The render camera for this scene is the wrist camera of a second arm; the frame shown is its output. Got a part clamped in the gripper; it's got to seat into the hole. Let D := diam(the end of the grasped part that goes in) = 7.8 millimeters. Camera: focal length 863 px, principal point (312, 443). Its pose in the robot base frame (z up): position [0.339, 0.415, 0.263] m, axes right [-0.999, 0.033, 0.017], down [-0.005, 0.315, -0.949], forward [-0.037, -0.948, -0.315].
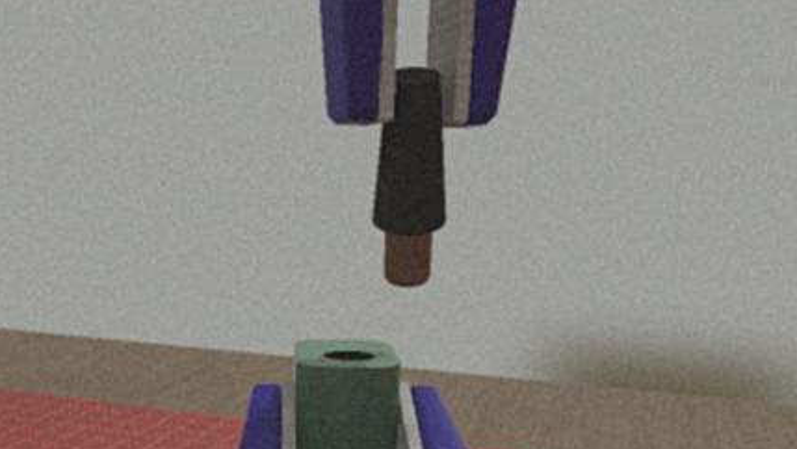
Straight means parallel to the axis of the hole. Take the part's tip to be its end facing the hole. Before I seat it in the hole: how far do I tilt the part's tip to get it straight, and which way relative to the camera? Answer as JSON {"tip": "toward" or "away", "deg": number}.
{"tip": "toward", "deg": 23}

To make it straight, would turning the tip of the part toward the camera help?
Yes

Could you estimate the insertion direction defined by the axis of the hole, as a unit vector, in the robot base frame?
[0.00, 0.02, -1.00]

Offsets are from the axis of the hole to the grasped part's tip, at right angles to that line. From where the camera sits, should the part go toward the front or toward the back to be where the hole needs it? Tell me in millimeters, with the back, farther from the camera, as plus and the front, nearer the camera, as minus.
-9.2 mm

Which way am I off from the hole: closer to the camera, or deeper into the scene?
Deeper into the scene.

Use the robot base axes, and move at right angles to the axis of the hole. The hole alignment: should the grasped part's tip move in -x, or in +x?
+x

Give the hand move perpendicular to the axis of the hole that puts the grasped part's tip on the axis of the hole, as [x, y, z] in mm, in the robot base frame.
[10.0, 8.2, 0.2]

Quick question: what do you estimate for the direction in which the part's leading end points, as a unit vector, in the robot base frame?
[-0.07, -0.36, -0.93]

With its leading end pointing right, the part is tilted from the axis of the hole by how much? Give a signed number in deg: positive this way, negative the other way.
+2
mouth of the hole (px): (349, 355)
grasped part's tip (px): (407, 276)
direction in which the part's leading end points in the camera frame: [0.04, 0.77, 0.64]

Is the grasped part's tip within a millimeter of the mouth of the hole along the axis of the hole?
no
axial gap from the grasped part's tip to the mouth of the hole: 11.8 mm
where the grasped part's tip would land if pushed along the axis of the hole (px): (403, 346)
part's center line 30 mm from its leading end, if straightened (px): (416, 83)
